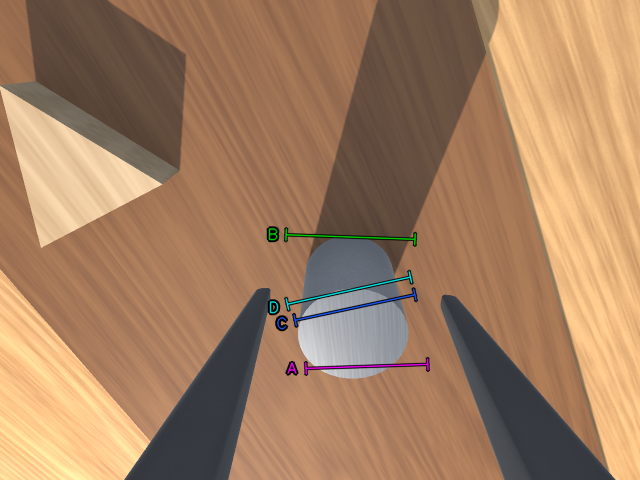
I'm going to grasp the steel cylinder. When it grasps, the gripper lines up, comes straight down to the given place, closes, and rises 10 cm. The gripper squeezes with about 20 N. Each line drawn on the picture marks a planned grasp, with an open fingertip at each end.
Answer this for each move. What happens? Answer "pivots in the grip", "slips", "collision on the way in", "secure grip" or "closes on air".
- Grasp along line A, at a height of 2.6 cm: closes on air
